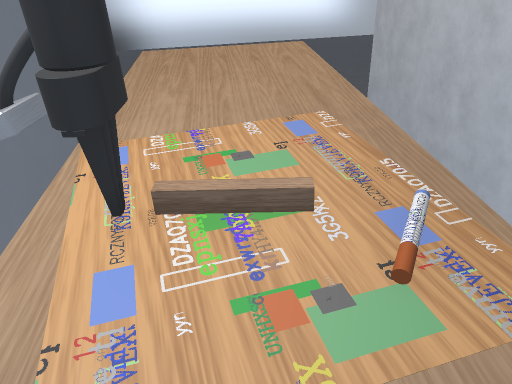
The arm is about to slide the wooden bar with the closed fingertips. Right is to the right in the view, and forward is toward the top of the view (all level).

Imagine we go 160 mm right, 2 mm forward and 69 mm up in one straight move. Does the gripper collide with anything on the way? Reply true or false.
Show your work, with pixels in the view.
Path of the gripper's tip: (119, 213) to (261, 150)
Height above the table: 4 mm to 73 mm
After 37 mm, a finger hits the wooden bar at (151, 190).
Answer: true
